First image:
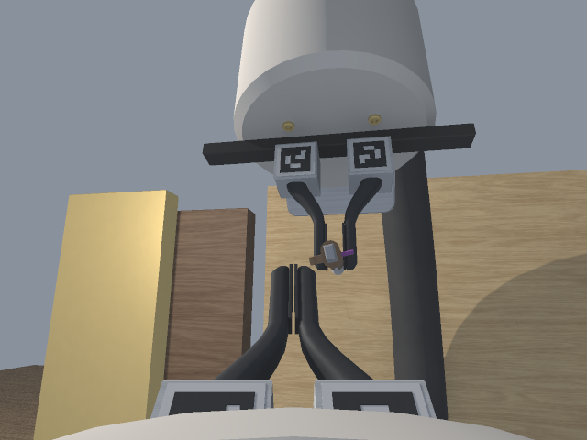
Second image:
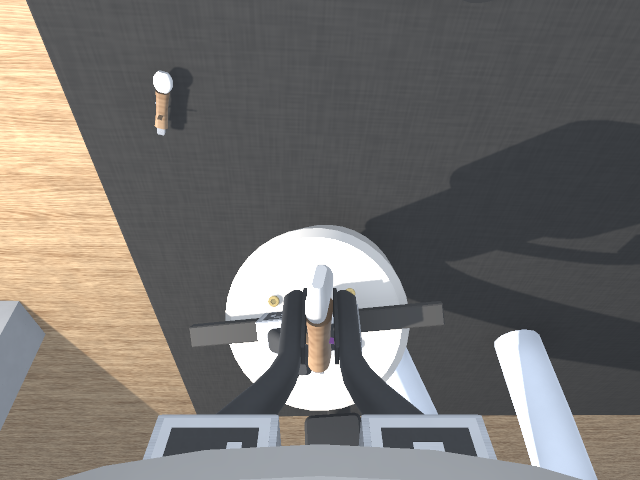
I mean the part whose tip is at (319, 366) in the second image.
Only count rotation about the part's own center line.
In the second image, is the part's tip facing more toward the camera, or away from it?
away
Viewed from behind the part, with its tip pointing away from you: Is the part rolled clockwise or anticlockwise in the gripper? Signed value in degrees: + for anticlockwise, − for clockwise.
-11
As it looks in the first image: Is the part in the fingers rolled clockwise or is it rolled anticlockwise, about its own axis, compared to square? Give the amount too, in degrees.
anticlockwise, 11°
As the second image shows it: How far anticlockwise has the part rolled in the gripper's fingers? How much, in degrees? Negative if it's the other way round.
-11
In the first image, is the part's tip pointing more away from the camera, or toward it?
toward
